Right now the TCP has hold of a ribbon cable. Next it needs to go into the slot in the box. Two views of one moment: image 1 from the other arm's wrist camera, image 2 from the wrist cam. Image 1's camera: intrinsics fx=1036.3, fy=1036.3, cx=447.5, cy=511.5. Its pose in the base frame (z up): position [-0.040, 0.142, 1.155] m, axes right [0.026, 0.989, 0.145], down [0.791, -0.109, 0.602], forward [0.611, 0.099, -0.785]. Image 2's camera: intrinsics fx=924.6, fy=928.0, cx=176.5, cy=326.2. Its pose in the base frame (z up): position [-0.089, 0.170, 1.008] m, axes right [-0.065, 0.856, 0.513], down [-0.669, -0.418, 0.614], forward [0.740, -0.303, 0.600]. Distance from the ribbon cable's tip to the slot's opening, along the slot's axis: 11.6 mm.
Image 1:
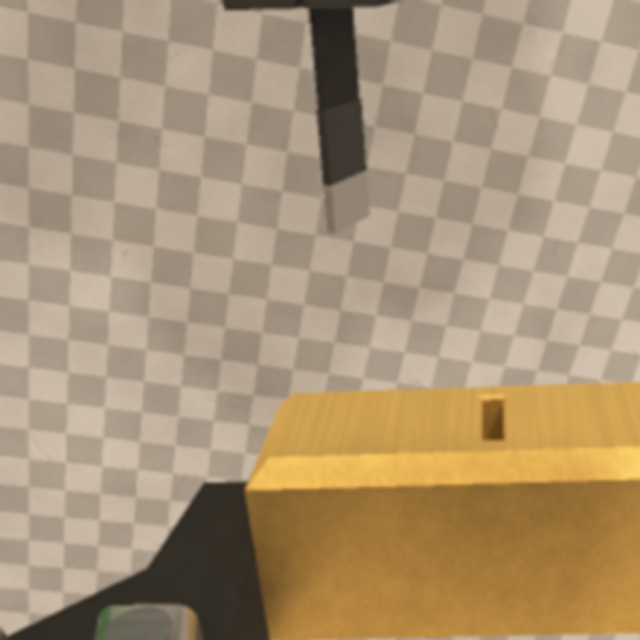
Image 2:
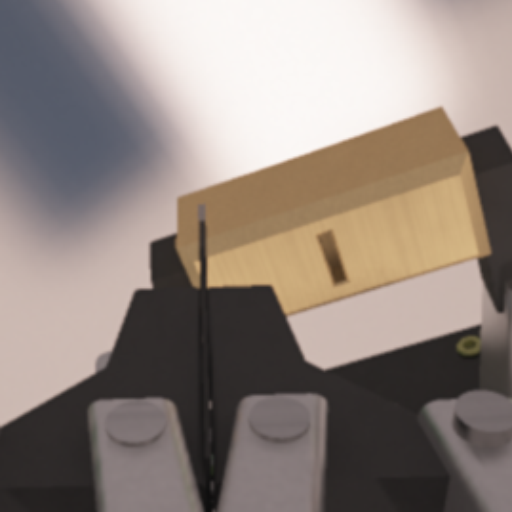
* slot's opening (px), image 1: (492, 416)
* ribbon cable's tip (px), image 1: (349, 224)
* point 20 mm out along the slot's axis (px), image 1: (485, 158)
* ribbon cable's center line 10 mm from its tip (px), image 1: (339, 103)
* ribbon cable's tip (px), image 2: (202, 232)
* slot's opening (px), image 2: (332, 258)
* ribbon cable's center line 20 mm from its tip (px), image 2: (205, 331)
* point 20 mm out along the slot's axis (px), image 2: (356, 352)
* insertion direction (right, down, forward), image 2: [0.01, -0.58, 0.81]
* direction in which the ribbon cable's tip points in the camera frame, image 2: [0.01, -0.55, 0.83]
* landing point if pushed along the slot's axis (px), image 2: (201, 185)
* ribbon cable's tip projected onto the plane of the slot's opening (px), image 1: (361, 347)
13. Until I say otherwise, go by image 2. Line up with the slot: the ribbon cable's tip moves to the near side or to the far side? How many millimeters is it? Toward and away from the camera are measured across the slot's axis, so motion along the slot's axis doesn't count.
14 mm to the far side
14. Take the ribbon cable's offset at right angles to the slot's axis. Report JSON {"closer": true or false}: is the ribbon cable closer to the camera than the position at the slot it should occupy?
{"closer": true}
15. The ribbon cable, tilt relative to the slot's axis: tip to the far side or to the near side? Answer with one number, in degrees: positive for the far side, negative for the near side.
2
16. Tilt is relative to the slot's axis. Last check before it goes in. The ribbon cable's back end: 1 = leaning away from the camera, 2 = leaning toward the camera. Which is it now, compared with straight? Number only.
2
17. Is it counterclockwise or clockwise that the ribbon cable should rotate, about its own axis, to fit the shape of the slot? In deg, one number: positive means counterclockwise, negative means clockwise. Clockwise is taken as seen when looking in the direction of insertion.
19
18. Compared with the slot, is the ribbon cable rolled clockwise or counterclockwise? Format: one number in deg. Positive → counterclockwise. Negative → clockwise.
-19
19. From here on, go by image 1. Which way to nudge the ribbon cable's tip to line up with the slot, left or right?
right
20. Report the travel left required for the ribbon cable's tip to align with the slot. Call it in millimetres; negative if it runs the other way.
-11
